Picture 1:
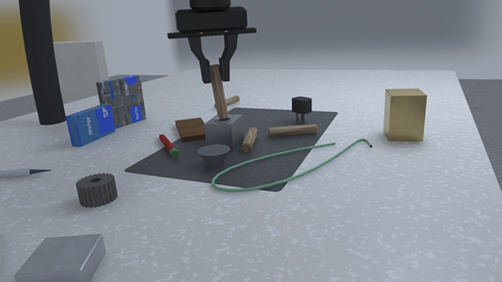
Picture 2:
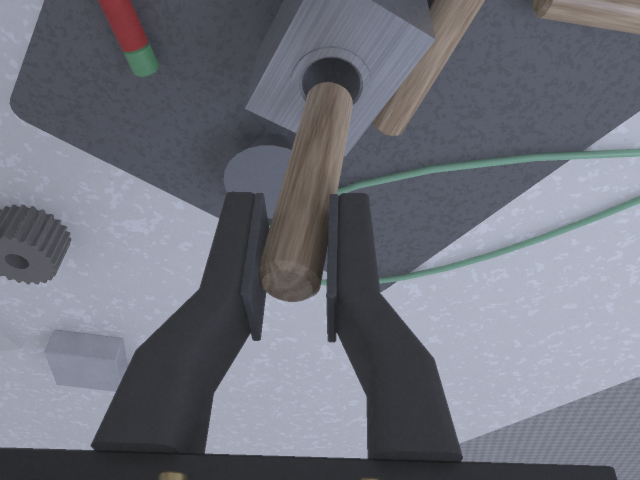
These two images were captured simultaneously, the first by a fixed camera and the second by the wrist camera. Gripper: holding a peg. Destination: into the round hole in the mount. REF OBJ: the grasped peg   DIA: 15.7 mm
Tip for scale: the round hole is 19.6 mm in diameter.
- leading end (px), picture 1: (223,117)
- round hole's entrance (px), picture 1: (223,119)
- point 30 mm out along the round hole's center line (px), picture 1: (221,99)
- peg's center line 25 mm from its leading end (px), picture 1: (220,101)
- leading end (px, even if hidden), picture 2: (330,100)
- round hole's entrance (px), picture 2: (331,85)
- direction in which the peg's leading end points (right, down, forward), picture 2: [0.14, -0.74, 0.66]
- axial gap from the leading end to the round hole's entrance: 2.6 mm
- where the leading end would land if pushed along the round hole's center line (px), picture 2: (330,95)
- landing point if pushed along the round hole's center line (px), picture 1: (223,119)
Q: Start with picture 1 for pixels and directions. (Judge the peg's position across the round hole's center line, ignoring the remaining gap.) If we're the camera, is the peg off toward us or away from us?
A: toward us
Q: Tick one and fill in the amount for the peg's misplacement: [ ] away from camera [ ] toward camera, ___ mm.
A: Toward camera, 3.8 mm
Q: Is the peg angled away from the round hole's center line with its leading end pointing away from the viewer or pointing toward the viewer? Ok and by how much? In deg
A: 1° away
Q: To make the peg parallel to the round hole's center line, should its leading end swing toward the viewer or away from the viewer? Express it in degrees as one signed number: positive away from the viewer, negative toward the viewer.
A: -1
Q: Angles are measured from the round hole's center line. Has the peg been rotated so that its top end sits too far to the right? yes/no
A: no
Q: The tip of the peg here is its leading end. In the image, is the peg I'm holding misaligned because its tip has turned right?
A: Yes
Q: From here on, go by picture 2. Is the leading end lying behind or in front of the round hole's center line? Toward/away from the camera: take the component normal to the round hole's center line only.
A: behind
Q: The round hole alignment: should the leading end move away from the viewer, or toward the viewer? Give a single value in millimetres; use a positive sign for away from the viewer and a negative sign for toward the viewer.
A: -3.8
